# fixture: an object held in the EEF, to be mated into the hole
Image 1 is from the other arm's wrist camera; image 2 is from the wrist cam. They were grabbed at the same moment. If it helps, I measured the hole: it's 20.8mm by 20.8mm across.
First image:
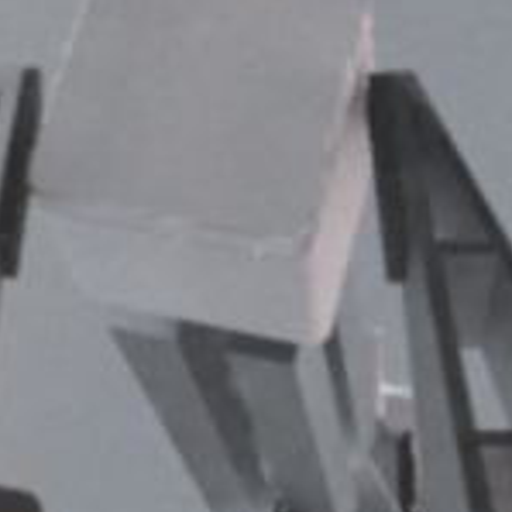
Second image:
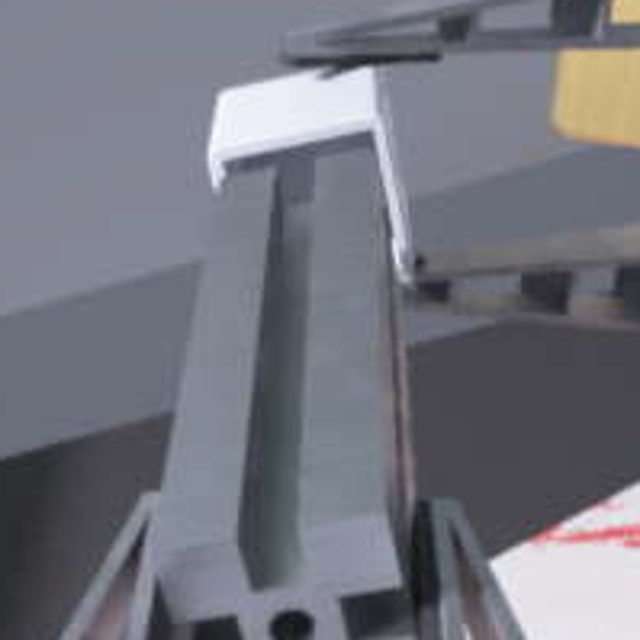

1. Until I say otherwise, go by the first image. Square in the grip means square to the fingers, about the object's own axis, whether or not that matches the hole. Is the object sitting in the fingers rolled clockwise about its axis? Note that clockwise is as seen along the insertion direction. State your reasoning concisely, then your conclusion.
Across its leading end, its midline runs from (133, 237) to (318, 275)
Square in the fingers, that would run from (130, 258) to (320, 253)
So it's rolled about 14° counterclockwise
So: no
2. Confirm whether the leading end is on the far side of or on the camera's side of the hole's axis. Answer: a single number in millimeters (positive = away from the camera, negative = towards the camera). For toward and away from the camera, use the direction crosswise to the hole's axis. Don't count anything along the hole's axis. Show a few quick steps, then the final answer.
The first image: leading end at (224, 256), hole at (232, 208)
The second image: leading end at (312, 235), hole at (313, 217)
Let g be the gap along the axis, d the offset away from the first image's camera, and s the offset to the right in the first image
s ≈ -2.2 mm
In the first image it looks 4.5 mm out along the axis: 0.43 g - 0.9 d - 0.01 s = 4.5
In the second image it looks 0.0 mm across the axis (right is positive): -0.96 d - 0.29 s = 0.0
Solving: g = 11.8 mm, d = 0.7 mm
So: +0.7
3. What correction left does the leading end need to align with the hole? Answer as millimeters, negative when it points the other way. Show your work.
Leading end at (224, 256), hole at (232, 208)
Gap along the axis ≈ 12.0 mm
Pushed straight in, it lands at (209, 208)
Its miss has a component of 22.3 px left
Scale that way ≈ 10.27 px/mm
Offset = 22.3 / 10.27 = 2.2 mm
So: -2.2
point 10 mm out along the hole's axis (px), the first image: (244, 248)
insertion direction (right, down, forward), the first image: [-0.13, -0.42, -0.90]
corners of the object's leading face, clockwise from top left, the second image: (219, 178), (373, 146), (401, 290), (255, 319)
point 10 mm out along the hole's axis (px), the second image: (312, 246)
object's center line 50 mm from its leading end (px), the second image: (303, 422)
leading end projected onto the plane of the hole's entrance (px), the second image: (313, 201)
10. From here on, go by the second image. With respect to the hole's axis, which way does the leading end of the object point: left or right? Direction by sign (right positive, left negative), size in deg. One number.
+1
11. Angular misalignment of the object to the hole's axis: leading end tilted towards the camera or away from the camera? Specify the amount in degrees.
0°
